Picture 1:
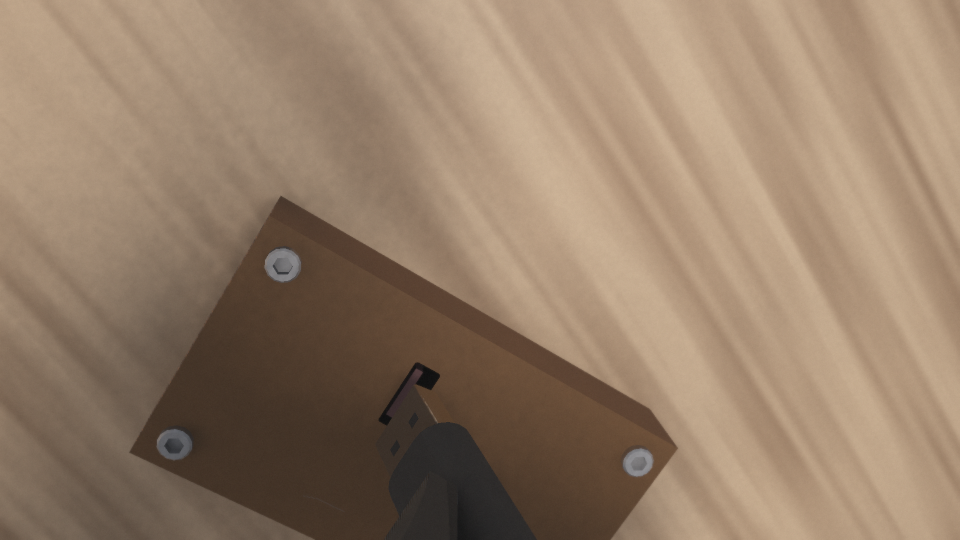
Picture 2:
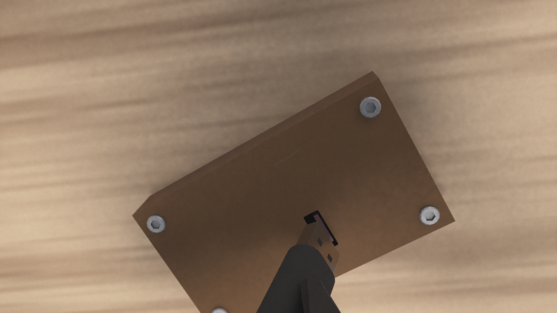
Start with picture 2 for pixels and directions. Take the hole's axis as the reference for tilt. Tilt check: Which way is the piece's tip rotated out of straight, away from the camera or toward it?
The tip is rotated 9° toward the camera.
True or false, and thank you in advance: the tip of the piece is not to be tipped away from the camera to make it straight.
False
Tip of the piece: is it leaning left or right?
Right.
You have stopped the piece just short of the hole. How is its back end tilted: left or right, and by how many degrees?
Left, 15°
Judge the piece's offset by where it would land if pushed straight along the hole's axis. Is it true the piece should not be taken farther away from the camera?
No
